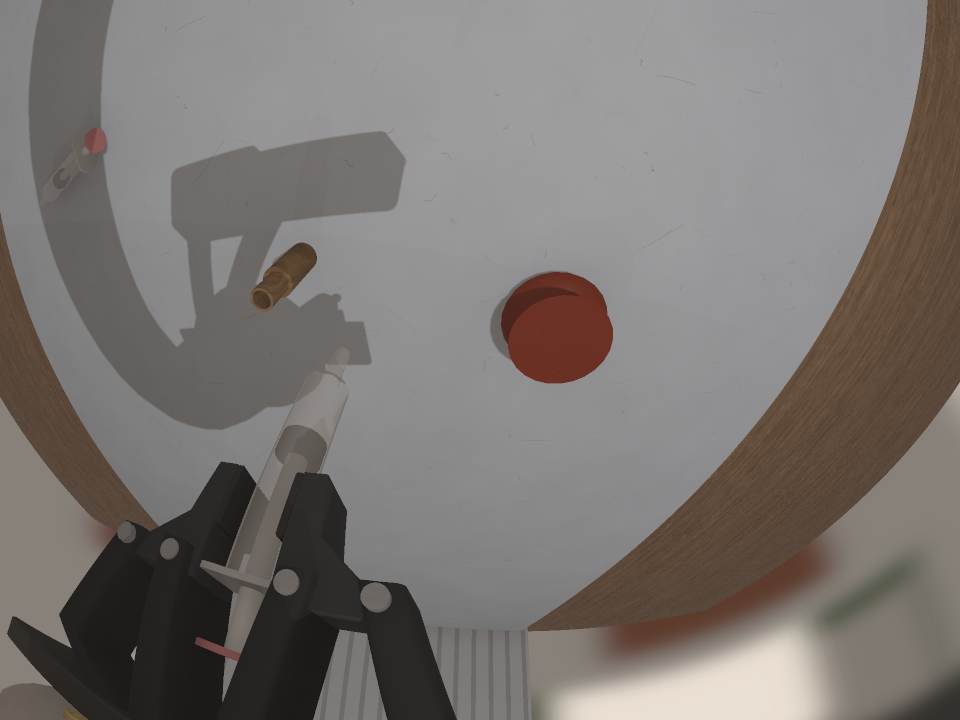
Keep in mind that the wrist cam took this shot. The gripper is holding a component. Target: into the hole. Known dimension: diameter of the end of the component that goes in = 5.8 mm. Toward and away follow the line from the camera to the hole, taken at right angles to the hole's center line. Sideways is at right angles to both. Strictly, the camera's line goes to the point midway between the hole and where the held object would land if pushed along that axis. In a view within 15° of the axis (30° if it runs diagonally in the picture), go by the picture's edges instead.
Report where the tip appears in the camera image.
(343, 352)

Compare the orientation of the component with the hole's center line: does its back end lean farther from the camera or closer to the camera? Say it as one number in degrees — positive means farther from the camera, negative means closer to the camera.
-0.2

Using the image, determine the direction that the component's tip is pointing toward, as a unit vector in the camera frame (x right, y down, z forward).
[0.00, -0.61, 0.79]

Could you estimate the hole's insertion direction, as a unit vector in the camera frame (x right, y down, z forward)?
[0.00, -0.61, 0.79]

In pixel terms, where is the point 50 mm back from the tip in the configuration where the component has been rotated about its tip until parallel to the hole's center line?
(288, 482)

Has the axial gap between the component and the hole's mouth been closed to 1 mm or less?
no

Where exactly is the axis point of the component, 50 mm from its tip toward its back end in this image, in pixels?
(288, 482)

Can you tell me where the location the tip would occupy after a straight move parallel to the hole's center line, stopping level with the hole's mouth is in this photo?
(362, 312)

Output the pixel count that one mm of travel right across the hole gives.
2.4

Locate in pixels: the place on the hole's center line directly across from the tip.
(230, 336)

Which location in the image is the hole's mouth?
(261, 300)

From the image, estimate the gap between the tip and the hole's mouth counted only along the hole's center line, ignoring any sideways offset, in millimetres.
25.5 mm

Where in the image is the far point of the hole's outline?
(257, 306)
